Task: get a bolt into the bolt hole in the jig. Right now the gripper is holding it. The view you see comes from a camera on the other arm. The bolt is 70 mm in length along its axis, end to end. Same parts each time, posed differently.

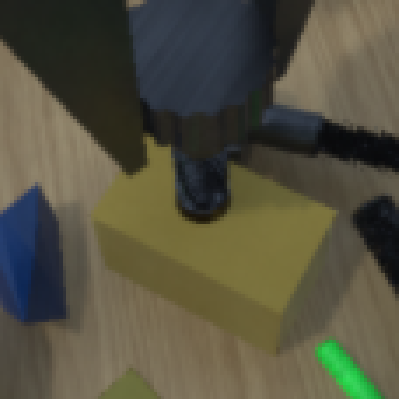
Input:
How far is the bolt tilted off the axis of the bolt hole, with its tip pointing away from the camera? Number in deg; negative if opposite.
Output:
0.0
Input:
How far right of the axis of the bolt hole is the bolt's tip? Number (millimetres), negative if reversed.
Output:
0.0
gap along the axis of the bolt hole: 4.8 mm

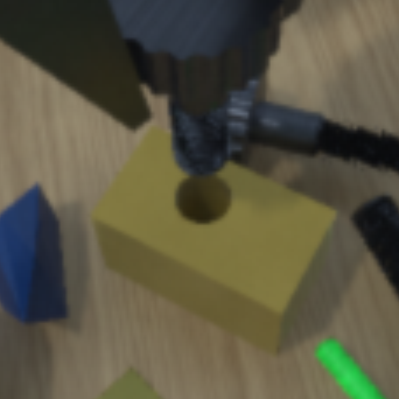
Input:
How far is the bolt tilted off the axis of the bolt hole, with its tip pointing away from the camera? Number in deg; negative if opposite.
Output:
0.4
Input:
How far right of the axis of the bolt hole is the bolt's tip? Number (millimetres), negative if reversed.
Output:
0.2
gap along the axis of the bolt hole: 26.2 mm

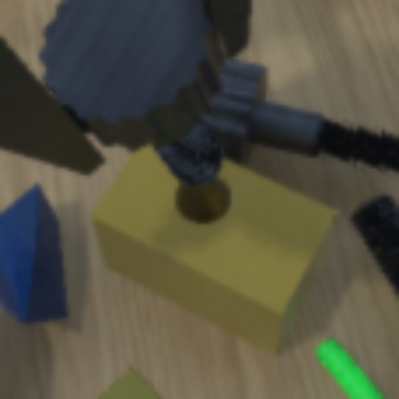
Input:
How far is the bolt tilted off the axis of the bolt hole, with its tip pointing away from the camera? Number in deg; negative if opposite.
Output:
7.0
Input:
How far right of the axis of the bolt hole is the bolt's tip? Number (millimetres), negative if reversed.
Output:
-1.3
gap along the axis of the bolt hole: 18.5 mm
